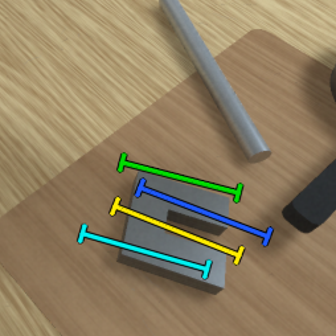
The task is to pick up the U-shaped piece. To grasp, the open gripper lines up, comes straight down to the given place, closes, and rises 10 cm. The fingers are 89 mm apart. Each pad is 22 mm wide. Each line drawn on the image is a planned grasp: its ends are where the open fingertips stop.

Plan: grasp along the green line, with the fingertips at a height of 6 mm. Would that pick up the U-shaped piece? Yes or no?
No
